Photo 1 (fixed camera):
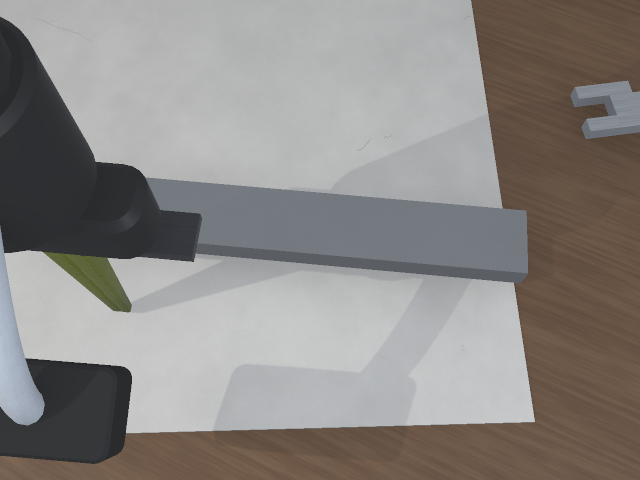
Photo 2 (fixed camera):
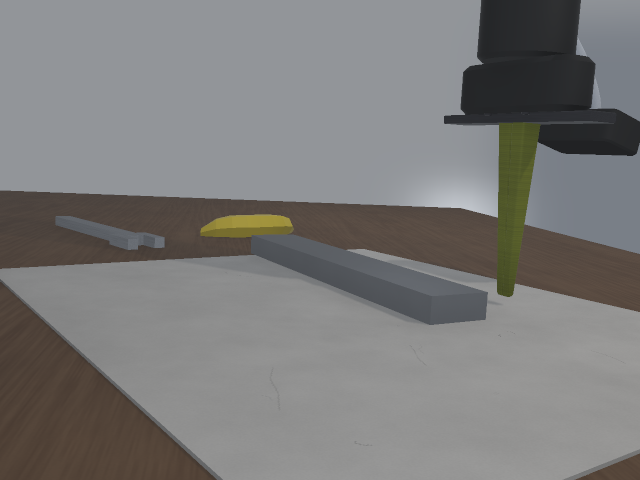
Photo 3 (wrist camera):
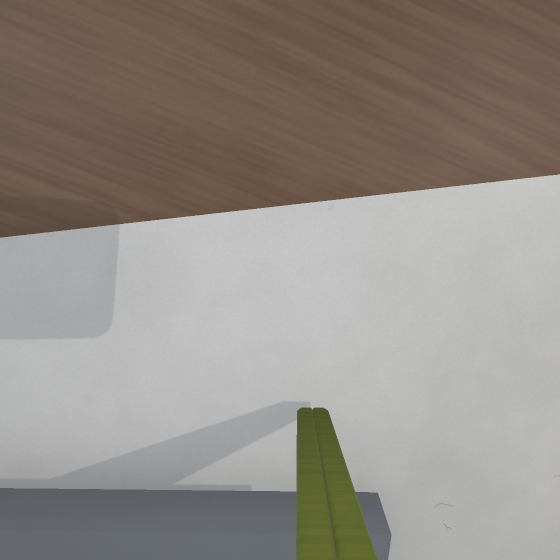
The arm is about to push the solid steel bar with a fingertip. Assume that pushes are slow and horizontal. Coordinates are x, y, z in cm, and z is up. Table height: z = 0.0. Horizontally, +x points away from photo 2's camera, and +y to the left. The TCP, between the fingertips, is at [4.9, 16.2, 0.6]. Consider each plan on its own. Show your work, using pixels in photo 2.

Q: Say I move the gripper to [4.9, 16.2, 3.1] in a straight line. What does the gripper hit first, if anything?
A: Path of the gripper's tip: [504, 295] to [507, 259]
Height above the table: 0.6 cm to 3.1 cm
Nothing is in the way.
Answer: Nothing

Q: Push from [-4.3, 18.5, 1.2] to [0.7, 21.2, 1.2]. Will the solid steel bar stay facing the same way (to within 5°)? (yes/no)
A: Center of mass: [344, 268]
Path: [508, 319] to [442, 297]
The line of the push goes through the center of mass.
That leaves almost no lever to turn it.
Answer: yes

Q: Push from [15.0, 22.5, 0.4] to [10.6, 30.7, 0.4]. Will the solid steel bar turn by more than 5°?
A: Center of mass: [344, 268]
Path: [395, 268] to [294, 273]
Looking along the push, its line passes 1.2 cm right of the center of mass.
Pushing on the right turns it counterclockwise.
Answer: Yes.

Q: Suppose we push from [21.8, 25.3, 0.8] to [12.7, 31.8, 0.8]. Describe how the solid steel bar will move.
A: Center of mass: [344, 268]
Path: [357, 250] to [281, 263]
Looking along the push, its line passes 4.8 cm right of the center of mass.
Pushing on the right turns it counterclockwise.
Answer: It slides, and turns counterclockwise by about 25° (seen from above).

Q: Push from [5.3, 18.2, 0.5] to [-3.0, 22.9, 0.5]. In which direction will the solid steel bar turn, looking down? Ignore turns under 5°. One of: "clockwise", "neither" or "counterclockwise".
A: Center of mass: [344, 268]
Path: [474, 294] to [423, 322]
Looking along the push, its line passes 10.5 cm left of the center of mass.
Pushing on the left turns it clockwise.
Answer: clockwise

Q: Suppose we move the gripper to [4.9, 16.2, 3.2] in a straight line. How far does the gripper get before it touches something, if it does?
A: Path of the gripper's tip: [504, 295] to [508, 257]
Height above the table: 0.6 cm to 3.2 cm
Nothing is in the way.
Answer: All the way

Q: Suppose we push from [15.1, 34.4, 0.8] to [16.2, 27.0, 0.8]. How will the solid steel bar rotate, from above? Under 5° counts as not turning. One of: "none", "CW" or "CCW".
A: Center of mass: [344, 268]
Path: [251, 257] to [340, 259]
Looking along the push, its line passes 4.9 cm left of the center of mass.
Pushing on the left turns it clockwise.
Answer: CW

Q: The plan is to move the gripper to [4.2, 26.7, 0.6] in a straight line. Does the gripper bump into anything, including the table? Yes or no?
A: Path of the gripper's tip: [504, 295] to [350, 290]
Height above the table: 0.6 cm to 0.6 cm
After 4.3 cm, a finger hits the solid steel bar at [438, 277].
Answer: Yes
